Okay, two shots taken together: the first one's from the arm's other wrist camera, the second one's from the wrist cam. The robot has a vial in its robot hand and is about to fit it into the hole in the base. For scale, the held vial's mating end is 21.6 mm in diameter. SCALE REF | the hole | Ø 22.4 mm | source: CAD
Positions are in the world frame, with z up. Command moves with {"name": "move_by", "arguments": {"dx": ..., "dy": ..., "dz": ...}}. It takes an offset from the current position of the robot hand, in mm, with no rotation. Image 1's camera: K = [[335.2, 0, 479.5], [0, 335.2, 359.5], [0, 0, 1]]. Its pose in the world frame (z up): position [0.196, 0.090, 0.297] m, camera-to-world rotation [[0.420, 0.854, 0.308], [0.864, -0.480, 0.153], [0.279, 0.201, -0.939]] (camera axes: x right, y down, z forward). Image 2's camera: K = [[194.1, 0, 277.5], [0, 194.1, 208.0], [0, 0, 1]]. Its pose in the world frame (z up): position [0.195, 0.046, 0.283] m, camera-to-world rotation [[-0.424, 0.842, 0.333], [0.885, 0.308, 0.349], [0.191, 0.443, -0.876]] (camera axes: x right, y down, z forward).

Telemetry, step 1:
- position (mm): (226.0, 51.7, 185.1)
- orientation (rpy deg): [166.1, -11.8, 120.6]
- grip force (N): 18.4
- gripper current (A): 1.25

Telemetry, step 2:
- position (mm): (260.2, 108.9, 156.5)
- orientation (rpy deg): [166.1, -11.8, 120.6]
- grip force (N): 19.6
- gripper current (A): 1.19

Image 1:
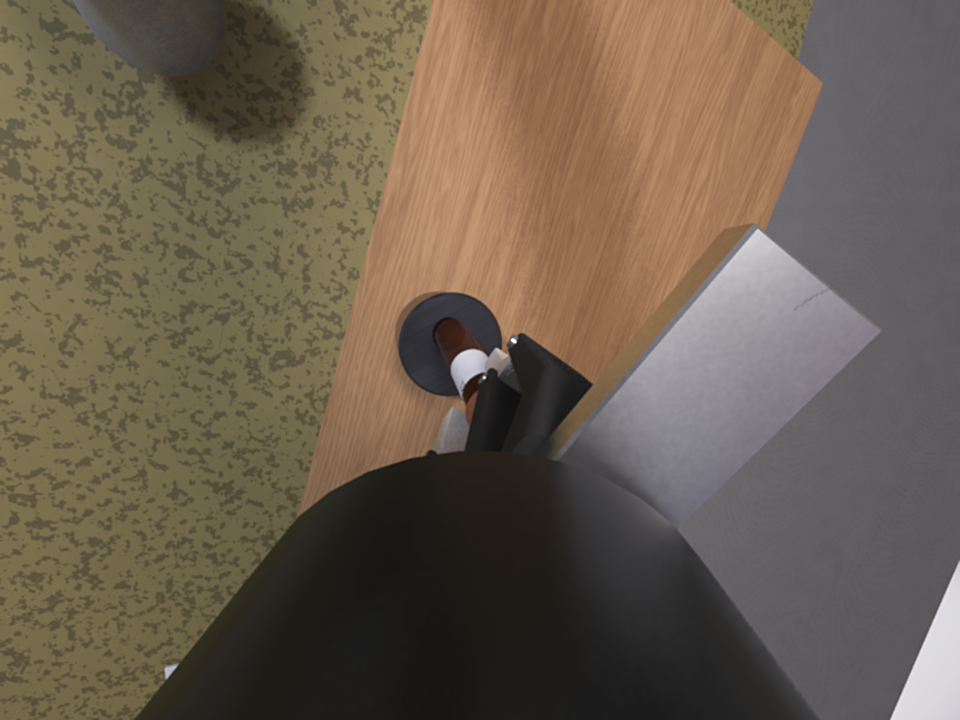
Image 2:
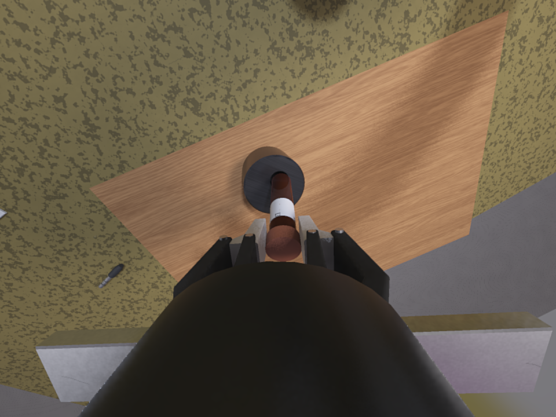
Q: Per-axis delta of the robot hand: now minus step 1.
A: (34.2, 57.2, -28.6)
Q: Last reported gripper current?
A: 1.19 A
